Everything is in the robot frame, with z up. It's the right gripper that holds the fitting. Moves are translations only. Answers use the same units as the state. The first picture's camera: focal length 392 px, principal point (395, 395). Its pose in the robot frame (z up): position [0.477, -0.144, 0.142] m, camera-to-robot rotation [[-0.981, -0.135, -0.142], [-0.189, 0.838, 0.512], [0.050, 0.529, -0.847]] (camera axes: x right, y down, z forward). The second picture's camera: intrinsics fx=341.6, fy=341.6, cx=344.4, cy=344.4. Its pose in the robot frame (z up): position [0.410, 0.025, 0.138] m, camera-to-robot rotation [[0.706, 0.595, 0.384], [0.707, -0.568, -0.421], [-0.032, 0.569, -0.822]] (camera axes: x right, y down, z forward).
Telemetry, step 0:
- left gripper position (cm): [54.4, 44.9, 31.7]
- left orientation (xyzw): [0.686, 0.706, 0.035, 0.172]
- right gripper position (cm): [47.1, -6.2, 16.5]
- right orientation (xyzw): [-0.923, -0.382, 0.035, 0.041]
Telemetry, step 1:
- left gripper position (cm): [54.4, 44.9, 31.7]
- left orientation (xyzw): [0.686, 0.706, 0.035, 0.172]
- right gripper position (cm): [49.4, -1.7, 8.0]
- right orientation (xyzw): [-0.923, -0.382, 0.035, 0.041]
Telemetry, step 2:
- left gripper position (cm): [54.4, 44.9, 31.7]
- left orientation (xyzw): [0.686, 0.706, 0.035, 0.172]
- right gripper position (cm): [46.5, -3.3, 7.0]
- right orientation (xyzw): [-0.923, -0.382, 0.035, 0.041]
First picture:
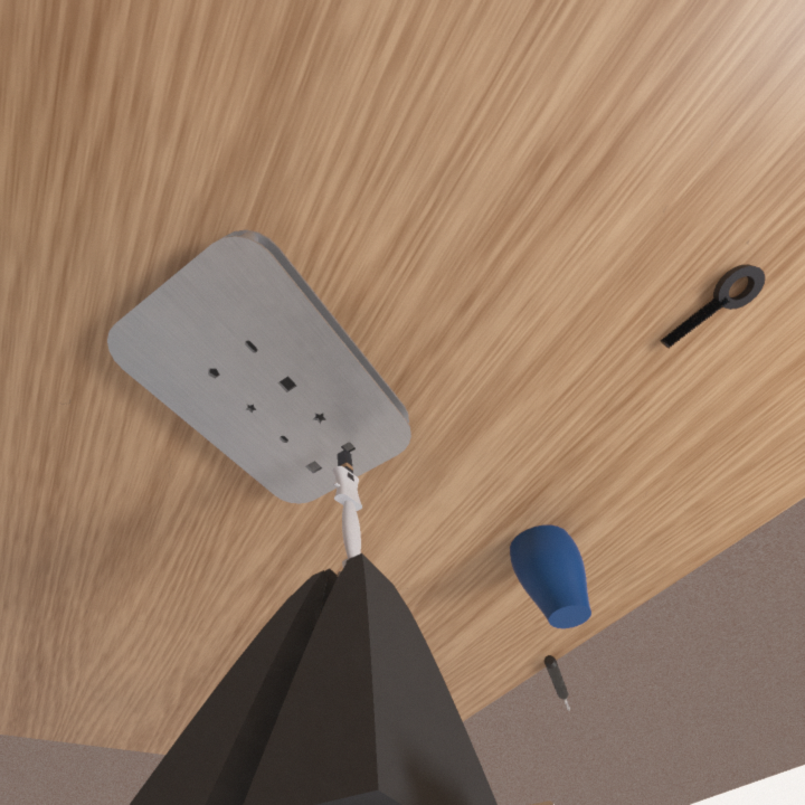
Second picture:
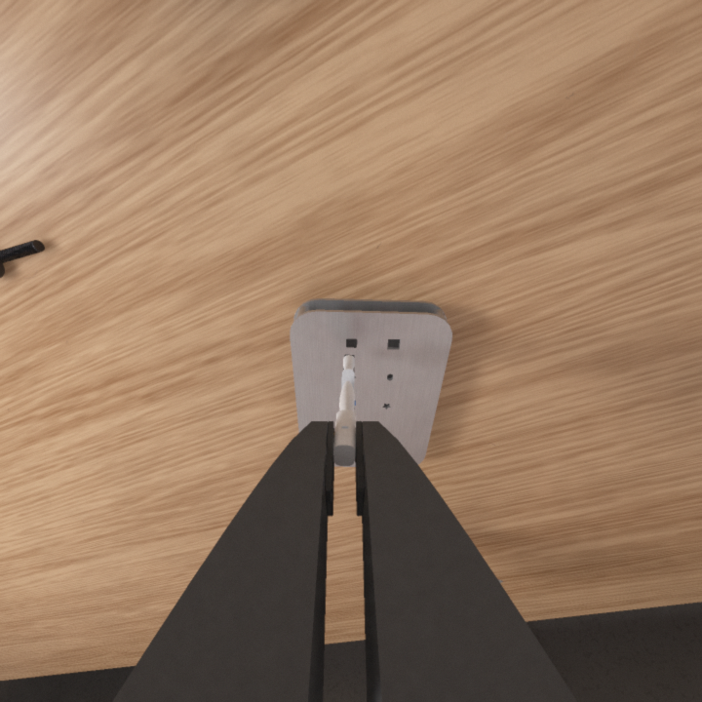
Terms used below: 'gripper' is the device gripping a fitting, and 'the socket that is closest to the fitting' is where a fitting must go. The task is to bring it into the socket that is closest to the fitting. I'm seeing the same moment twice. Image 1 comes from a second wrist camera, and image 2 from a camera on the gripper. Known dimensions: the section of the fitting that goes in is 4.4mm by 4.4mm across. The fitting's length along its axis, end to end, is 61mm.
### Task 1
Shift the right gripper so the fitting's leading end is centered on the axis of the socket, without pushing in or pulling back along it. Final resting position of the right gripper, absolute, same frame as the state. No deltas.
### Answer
[46.3, -3.0, 7.0]
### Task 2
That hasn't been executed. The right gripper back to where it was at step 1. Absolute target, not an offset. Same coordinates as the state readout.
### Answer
[49.4, -1.7, 8.0]
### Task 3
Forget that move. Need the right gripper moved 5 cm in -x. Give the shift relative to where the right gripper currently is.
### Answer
[-5.0, 0.0, 0.0]
